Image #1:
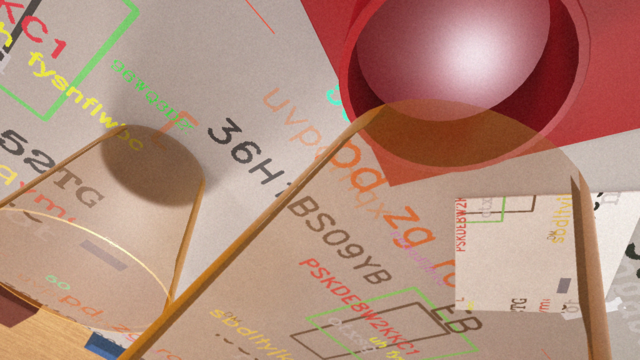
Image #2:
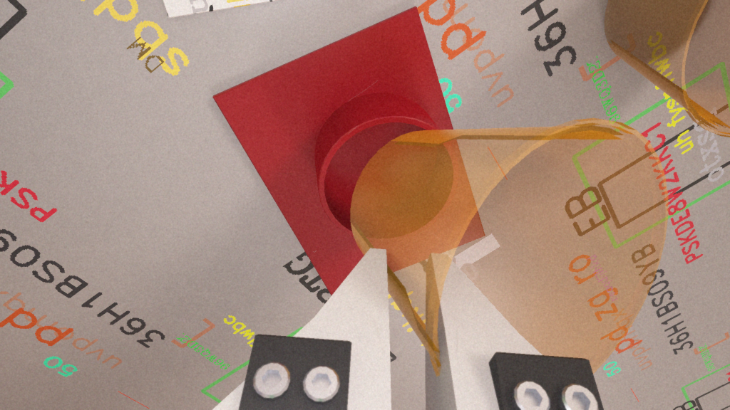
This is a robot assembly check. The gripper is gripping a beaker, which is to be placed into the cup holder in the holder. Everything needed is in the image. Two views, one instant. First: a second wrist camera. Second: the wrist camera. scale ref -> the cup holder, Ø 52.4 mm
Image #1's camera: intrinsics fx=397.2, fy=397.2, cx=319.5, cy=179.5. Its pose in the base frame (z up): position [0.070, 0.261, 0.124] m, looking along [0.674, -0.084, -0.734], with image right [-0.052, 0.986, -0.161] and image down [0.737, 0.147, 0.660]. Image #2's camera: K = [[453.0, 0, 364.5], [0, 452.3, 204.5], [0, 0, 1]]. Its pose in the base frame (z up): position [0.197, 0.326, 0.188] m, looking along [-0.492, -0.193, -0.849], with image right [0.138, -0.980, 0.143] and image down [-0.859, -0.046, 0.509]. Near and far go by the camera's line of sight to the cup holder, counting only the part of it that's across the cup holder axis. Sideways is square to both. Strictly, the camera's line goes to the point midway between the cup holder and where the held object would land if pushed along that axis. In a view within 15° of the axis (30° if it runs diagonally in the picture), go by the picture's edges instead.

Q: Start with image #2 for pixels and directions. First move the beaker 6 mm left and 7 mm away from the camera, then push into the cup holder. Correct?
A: Not yet. Tilt the beaker's rear end 22° left and 2° away from the camera, pivoting on its leading end. Then make that move, and guide it straight in.
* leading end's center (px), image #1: (447, 195)
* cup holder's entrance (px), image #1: (455, 83)
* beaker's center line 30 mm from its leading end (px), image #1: (393, 332)
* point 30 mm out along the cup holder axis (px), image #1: (469, 161)
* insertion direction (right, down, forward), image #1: [0.16, -0.66, 0.73]
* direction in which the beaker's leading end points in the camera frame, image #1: [0.46, -0.73, 0.50]
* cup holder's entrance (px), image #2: (389, 184)
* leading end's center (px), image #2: (416, 203)
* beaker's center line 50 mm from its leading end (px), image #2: (531, 264)
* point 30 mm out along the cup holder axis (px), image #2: (406, 225)
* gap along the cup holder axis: 30 mm
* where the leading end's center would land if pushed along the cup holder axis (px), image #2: (397, 164)
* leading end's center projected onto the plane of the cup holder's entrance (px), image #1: (438, 114)

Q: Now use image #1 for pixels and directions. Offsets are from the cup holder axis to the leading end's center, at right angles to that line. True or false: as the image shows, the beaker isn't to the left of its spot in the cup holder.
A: False

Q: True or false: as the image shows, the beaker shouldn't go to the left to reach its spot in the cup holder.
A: True

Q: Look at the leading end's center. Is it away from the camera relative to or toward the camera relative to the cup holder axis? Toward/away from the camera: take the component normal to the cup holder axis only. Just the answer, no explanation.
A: away

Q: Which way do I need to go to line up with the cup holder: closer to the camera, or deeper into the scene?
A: Closer to the camera.
